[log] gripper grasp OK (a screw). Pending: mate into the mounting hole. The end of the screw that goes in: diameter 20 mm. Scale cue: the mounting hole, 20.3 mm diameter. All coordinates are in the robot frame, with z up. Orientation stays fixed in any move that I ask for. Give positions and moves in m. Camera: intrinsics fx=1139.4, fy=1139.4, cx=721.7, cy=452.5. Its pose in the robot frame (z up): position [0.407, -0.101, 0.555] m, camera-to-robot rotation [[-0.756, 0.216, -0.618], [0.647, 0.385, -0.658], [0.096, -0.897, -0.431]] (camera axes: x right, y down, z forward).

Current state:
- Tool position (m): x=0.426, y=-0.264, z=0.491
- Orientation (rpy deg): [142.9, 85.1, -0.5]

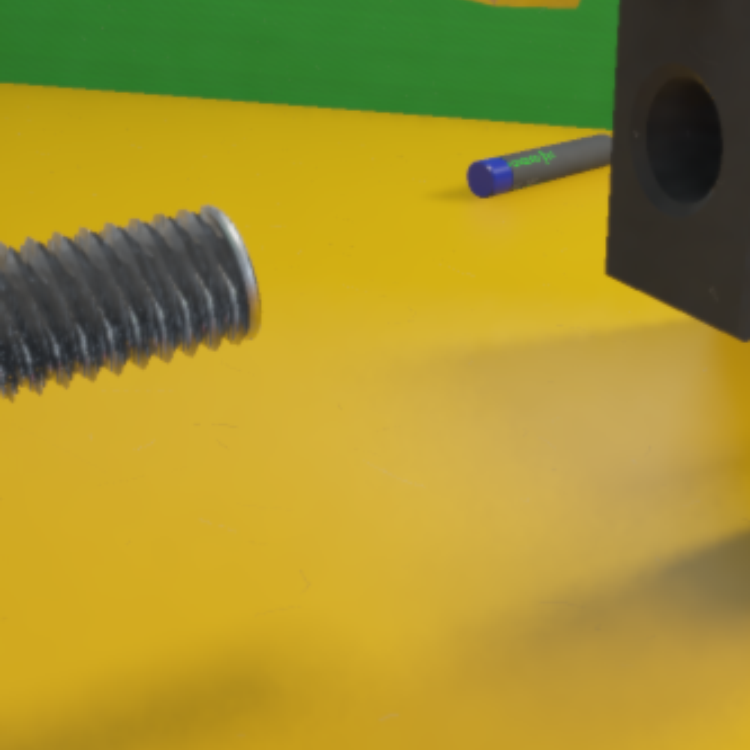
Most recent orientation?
[142.9, 85.1, -0.5]

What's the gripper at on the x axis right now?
0.426
